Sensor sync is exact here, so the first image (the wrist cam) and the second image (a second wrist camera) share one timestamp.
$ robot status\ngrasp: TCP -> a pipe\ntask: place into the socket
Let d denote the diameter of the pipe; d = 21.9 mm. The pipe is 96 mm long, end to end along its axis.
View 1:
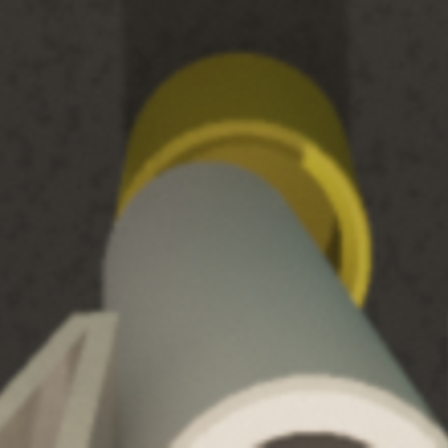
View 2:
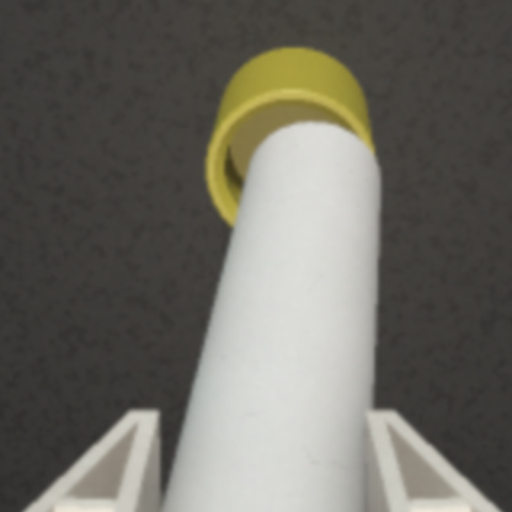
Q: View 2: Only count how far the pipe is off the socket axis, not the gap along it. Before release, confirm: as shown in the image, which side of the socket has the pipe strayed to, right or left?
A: Right
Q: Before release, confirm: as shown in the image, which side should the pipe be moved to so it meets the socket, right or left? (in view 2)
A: Left
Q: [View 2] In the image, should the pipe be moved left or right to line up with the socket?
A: Left
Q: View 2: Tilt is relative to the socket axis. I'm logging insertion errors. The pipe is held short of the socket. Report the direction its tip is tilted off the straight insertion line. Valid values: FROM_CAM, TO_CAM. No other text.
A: TO_CAM
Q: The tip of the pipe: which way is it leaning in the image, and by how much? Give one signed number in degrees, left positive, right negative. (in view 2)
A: -4°
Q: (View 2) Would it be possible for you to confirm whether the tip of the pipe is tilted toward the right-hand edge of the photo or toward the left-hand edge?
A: It is tilted toward the right-hand edge.
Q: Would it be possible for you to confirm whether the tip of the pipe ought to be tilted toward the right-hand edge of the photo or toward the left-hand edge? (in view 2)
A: It ought to be tilted toward the left-hand edge.
